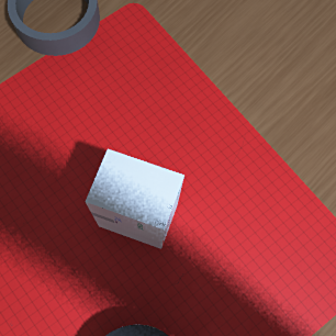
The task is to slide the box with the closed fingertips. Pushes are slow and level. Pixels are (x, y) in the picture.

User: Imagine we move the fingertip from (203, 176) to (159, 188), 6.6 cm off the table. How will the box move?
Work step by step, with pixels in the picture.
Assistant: In the picture, it goes mostly left.
The center of mass is at (137, 203). Projected to the push's height, it's at (135, 194).
The push's line passes through the center of mass.
Pushing left, through the center of mass, slides it with almost no turn.
Answer: It slides along with almost no turn.
